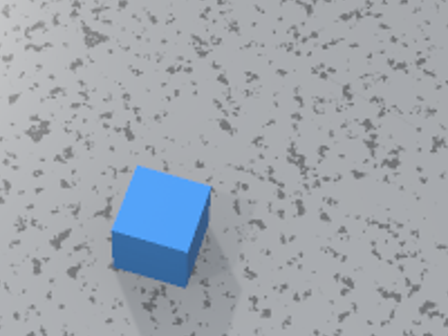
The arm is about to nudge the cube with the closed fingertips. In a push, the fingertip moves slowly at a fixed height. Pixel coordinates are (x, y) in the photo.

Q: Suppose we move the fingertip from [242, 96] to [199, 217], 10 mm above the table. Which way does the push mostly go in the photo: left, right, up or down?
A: down

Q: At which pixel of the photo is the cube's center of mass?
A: [161, 227]

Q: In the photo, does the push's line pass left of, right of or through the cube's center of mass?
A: Right of it

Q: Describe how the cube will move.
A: It slides, and turns clockwise by about 25° (seen from above).
